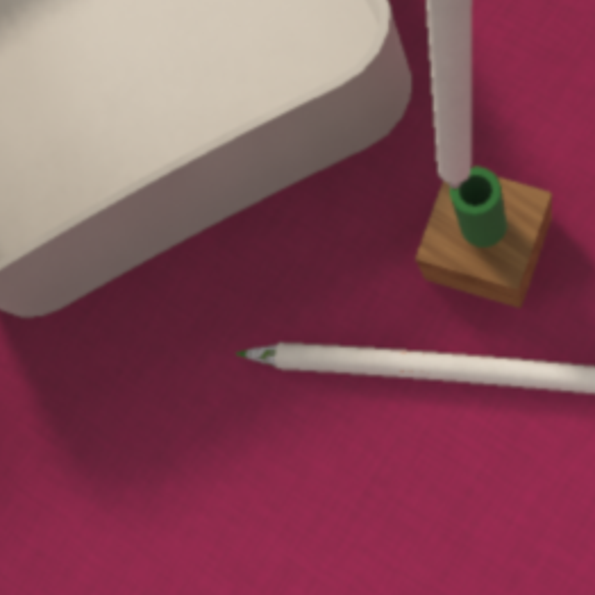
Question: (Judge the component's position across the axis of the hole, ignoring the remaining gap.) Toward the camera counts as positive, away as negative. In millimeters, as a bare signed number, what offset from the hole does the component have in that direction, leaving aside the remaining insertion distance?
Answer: 3.0
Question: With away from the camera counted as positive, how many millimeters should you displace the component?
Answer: 3.0 mm
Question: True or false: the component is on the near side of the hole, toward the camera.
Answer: True
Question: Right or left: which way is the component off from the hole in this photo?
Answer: It's off to the left.
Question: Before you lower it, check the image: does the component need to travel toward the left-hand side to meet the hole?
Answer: No
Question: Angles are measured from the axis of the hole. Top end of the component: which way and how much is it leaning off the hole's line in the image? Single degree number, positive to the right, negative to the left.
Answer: 5.1°
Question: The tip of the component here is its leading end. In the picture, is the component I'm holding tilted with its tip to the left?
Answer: Yes
